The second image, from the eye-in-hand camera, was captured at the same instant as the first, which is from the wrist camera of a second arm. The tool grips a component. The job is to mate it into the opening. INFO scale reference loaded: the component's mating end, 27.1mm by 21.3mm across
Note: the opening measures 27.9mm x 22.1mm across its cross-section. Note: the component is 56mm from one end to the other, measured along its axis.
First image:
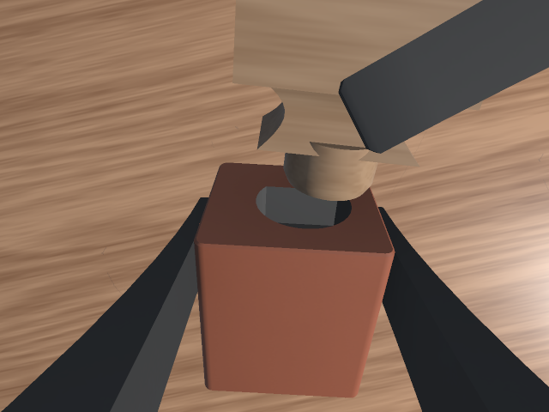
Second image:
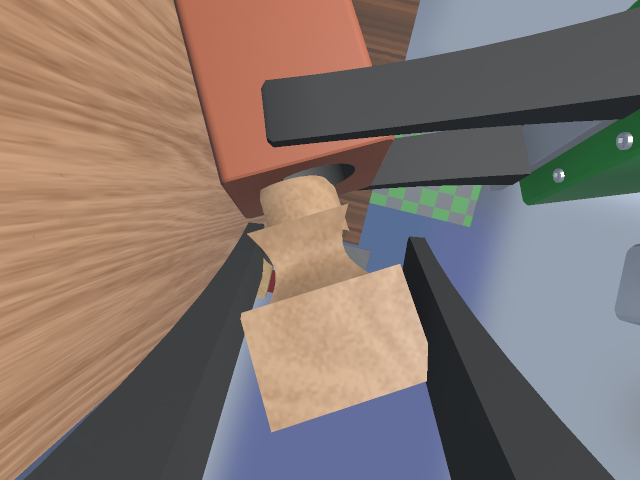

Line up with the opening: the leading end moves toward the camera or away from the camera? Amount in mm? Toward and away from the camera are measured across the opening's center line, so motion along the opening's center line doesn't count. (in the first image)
8.9 mm toward

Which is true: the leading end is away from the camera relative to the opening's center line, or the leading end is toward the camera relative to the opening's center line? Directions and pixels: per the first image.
away

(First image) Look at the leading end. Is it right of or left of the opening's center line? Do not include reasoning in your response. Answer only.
right

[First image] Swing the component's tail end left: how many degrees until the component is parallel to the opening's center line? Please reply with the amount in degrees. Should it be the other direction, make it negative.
3
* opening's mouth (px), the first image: (303, 201)
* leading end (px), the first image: (326, 179)
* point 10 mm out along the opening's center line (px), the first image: (306, 170)
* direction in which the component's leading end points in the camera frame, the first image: [-0.10, 0.84, 0.54]
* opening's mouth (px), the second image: (311, 181)
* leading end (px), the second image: (287, 193)
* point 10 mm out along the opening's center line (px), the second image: (320, 212)
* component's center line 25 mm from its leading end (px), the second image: (312, 276)
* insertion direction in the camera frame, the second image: [-0.27, -0.95, 0.13]
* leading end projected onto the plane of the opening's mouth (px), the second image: (284, 182)
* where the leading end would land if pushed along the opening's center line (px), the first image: (324, 189)

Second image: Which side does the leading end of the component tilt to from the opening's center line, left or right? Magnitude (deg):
2 degrees left

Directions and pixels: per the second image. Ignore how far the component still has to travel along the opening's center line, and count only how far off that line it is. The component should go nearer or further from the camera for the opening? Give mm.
Further, 7.3 mm.

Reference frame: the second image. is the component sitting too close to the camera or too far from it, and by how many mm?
too close to the camera, 7.3 mm
